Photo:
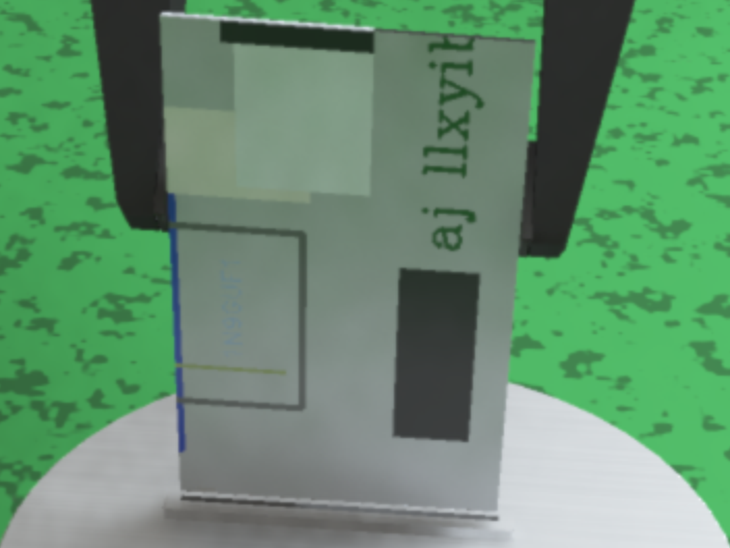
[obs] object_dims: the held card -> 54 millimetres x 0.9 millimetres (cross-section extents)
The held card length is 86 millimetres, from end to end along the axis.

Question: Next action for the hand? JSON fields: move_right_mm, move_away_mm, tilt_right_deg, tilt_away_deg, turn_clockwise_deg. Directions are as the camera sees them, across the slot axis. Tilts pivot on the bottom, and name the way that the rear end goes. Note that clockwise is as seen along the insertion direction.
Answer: {"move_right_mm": 0.2, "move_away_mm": 0.0, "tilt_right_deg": 0, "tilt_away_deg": 0, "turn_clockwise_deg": 0}
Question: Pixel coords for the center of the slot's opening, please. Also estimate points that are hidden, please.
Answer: (340,508)
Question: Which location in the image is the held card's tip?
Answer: (339,500)
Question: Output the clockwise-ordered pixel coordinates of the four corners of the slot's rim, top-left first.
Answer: (187,495), (493,515), (493,520), (186,500)
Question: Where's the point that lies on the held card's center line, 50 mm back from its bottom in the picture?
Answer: (344,245)
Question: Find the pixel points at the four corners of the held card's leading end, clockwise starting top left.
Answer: (189,489), (489,509), (488,512), (188,492)
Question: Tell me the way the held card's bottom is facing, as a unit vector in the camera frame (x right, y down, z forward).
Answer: [-0.07, 0.79, 0.60]
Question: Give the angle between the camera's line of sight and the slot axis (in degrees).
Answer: 52 degrees
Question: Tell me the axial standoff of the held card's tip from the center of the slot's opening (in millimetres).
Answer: 1.6 mm
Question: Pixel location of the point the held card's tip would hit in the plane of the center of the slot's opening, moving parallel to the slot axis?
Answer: (339,508)
